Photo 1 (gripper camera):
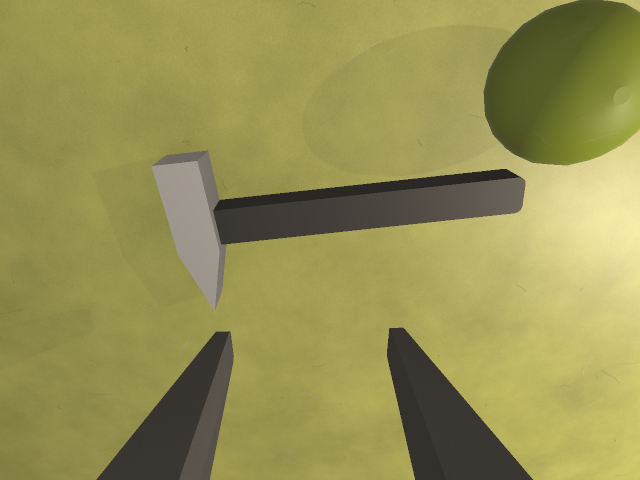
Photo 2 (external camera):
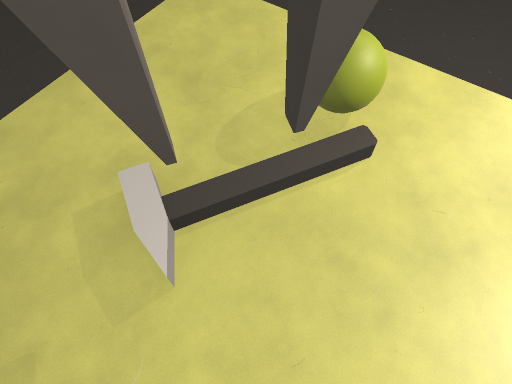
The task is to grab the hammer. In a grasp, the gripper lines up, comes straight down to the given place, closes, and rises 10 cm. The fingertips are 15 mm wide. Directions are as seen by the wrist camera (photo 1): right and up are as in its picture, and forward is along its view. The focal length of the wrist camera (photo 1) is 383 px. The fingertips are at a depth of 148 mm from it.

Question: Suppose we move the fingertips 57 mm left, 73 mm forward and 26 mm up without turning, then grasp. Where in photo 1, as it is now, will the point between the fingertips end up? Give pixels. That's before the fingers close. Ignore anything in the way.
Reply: [215, 263]

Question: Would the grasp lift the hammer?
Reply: Yes.

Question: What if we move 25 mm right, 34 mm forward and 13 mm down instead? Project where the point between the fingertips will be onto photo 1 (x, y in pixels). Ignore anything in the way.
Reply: [364, 351]

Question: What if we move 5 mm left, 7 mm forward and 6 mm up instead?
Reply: [298, 322]
